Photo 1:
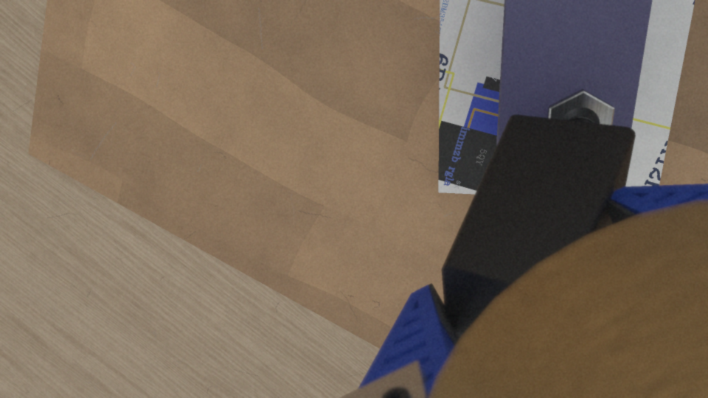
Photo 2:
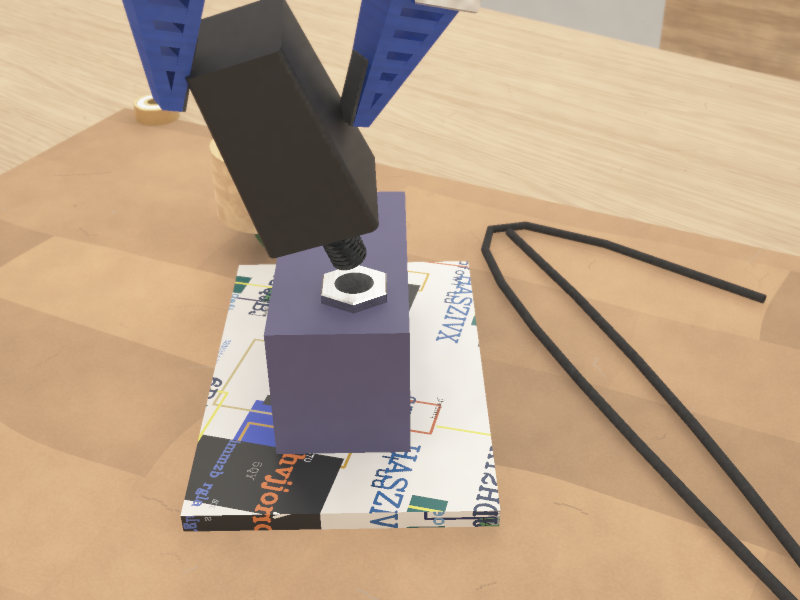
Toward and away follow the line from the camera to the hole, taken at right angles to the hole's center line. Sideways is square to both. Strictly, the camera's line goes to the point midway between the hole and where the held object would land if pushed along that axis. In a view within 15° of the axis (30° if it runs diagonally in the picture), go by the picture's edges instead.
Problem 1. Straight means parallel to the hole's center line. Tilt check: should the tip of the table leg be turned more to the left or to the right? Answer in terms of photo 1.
left

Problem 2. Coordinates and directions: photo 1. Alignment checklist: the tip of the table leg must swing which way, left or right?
left

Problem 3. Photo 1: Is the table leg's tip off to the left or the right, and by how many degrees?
The right, 22°

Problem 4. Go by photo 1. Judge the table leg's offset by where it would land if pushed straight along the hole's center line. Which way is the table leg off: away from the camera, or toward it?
toward

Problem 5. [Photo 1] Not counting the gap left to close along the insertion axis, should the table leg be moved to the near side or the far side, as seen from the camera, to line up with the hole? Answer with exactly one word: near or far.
far

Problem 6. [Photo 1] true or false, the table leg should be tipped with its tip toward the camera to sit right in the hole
false

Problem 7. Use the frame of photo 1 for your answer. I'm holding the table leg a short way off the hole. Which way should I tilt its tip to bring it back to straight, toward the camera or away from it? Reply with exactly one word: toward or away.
away

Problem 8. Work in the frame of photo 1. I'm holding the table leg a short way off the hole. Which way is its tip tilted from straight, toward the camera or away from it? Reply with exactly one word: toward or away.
toward
